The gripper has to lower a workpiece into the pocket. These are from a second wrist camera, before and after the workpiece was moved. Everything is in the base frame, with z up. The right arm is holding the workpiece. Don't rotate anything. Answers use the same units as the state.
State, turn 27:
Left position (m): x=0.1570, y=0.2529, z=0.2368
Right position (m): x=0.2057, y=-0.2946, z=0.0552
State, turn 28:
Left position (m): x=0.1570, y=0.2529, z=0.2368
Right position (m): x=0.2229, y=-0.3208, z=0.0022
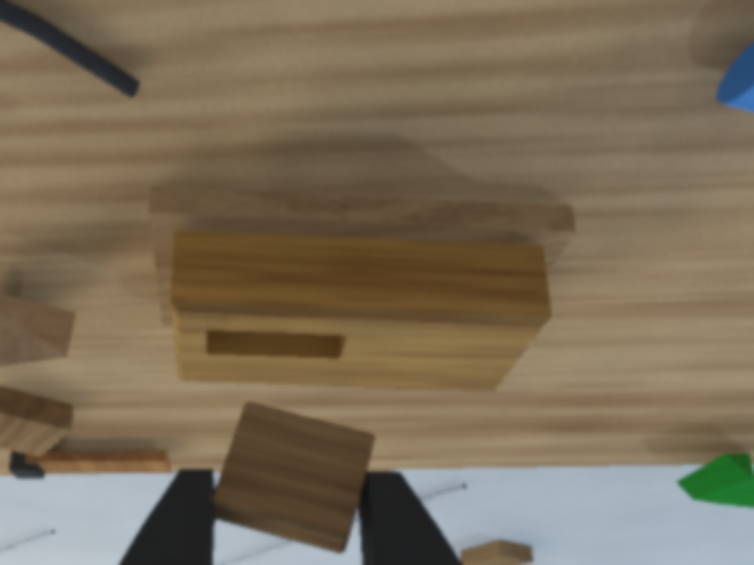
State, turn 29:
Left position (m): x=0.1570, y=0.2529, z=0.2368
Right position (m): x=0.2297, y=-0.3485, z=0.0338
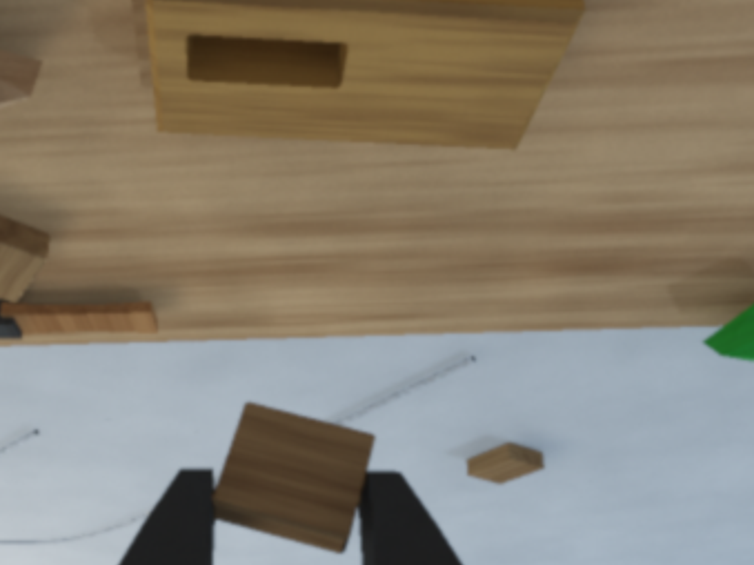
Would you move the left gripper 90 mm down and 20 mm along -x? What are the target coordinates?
x=0.1370, y=0.2529, z=0.1468
